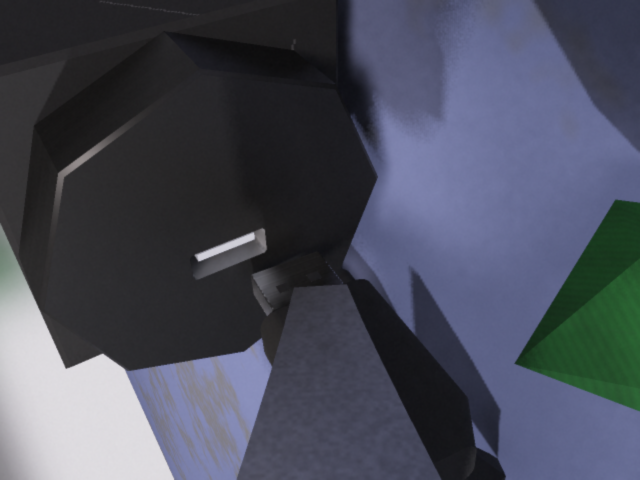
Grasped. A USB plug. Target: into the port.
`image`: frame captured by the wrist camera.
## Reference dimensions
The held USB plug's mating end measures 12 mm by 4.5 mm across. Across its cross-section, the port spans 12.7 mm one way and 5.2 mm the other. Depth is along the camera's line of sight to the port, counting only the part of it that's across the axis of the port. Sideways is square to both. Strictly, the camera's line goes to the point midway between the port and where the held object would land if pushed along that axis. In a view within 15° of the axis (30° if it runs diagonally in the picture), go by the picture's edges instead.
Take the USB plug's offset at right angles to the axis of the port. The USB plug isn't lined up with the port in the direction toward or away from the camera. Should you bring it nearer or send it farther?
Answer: Nearer

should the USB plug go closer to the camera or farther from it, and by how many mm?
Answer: closer to the camera, 9 mm

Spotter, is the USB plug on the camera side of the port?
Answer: No

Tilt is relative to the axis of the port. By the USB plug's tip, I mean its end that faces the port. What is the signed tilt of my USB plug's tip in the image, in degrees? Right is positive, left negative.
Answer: 2.5°

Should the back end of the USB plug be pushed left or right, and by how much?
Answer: Right, 2.5°

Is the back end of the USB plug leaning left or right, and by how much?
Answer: Left, 2.5°

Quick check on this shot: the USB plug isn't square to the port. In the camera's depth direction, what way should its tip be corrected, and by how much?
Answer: Toward the camera, 6.7°

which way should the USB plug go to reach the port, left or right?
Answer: left
